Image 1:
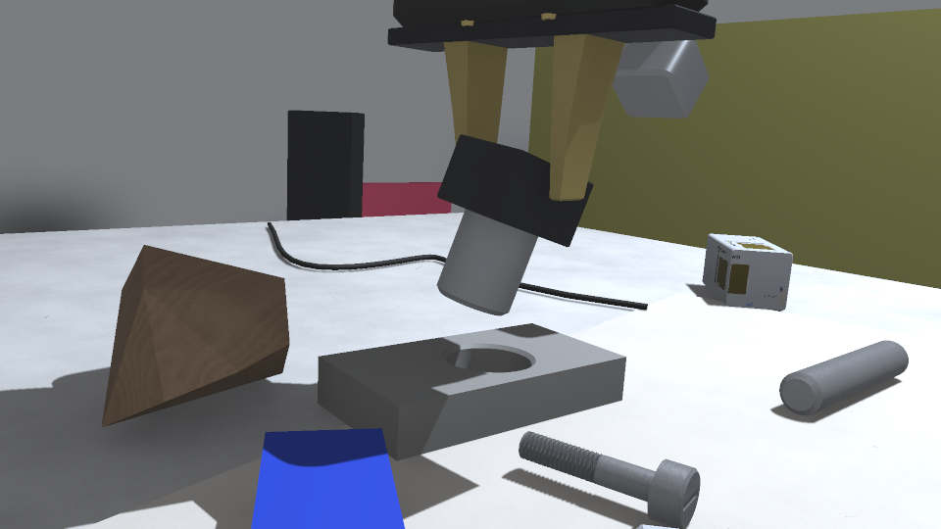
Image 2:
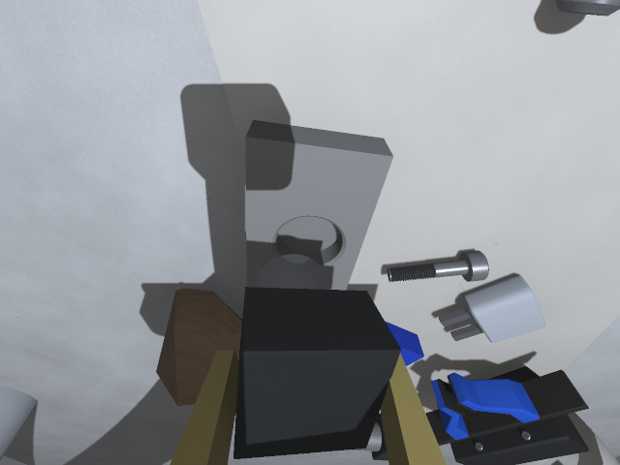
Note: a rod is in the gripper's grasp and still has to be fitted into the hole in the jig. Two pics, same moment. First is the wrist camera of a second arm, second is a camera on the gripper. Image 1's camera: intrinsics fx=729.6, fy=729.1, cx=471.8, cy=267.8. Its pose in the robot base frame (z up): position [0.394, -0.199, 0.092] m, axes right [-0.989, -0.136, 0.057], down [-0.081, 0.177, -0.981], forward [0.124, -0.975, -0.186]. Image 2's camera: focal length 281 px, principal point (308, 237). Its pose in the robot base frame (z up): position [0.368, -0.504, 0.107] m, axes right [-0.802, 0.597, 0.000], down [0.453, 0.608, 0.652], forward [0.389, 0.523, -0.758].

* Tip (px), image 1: (471, 303)
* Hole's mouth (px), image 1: (489, 357)
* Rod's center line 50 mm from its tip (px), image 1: (523, 165)
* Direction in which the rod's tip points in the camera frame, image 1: [-0.36, 0.93, 0.08]
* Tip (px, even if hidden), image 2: (291, 281)
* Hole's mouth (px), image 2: (309, 245)
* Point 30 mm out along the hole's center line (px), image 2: (309, 302)
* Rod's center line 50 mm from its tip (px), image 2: (311, 398)
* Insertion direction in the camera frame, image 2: [0.00, -0.65, 0.76]
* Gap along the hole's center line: 17.9 mm
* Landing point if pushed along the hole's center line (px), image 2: (292, 250)
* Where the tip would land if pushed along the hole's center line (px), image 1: (468, 353)
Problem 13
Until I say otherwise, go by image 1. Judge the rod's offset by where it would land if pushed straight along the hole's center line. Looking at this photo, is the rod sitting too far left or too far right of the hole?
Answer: It's sitting too far left.
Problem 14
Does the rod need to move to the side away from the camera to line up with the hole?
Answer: No
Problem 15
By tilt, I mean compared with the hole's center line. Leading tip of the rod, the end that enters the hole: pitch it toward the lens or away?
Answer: Away
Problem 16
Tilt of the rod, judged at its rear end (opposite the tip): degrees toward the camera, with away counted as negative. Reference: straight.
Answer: -6°
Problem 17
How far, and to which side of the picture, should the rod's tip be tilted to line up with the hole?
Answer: 17° to the right
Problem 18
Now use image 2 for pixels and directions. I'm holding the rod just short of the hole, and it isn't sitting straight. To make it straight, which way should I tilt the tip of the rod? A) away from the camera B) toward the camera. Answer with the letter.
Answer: B
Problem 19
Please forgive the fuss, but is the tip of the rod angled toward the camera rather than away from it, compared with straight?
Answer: No
